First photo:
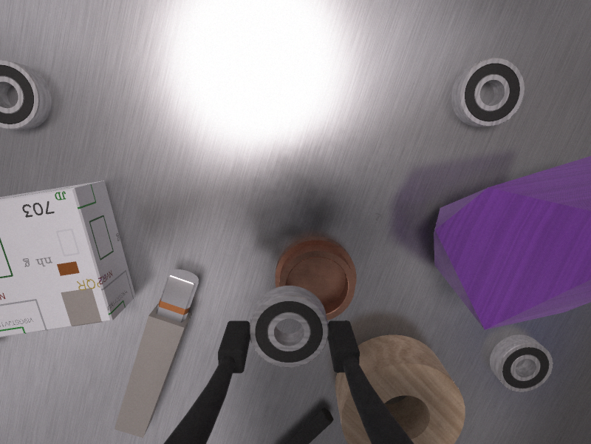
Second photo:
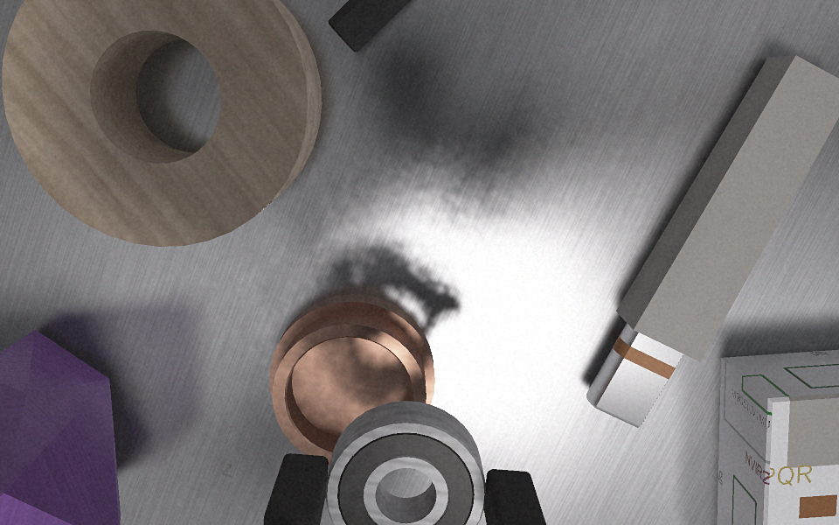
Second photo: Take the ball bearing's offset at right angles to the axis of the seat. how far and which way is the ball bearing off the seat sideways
11.0 mm right
